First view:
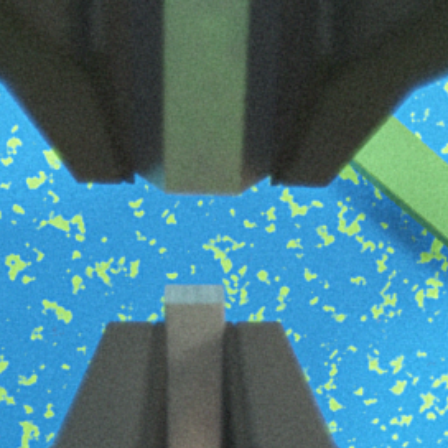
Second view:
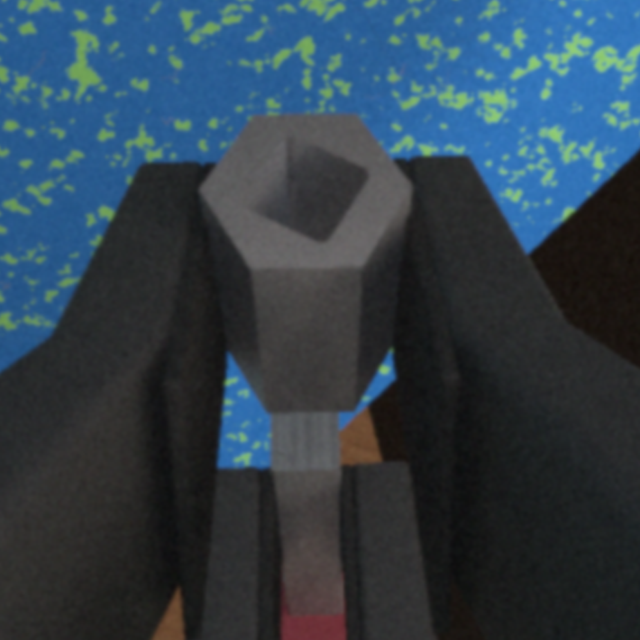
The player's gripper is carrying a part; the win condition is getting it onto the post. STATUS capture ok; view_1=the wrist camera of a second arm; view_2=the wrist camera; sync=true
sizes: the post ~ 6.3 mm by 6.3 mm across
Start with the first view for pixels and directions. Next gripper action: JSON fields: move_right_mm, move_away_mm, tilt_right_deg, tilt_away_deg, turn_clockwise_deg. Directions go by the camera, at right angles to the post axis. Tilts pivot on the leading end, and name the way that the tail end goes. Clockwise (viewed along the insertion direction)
{"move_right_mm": -0.8, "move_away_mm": -2.1, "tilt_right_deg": -1, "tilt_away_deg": 8, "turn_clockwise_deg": -31}

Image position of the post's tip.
(194, 293)

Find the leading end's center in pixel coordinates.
(202, 175)

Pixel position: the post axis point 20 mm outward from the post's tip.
(194, 96)

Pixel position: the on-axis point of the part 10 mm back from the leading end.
(204, 74)

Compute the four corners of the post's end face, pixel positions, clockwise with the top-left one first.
(165, 284), (223, 284), (224, 303), (163, 303)

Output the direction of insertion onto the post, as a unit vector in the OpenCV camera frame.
[0.00, 0.91, 0.42]

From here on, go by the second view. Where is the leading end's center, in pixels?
(309, 345)

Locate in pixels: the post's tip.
(304, 439)

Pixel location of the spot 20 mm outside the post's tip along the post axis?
(296, 310)

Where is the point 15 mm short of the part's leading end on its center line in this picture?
(307, 254)

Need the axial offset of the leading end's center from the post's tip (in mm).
12.1

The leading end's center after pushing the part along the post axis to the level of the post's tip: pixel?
(313, 418)

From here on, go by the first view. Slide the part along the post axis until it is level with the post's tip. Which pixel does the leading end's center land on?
(202, 287)

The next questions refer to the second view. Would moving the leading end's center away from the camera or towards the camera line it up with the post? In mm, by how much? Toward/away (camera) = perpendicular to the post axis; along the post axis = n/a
2.1 mm towards
